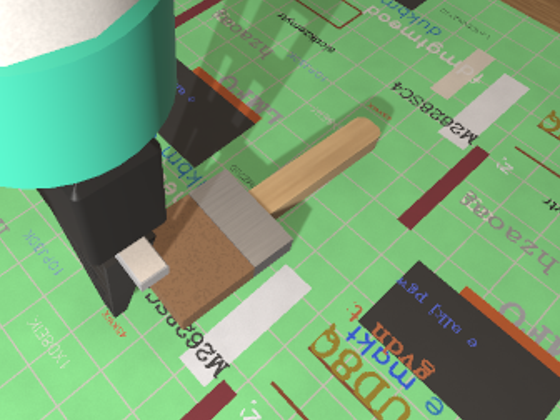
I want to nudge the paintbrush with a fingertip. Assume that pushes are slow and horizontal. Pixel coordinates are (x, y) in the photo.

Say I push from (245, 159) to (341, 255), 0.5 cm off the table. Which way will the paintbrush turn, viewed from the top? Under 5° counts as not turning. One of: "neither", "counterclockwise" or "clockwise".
clockwise
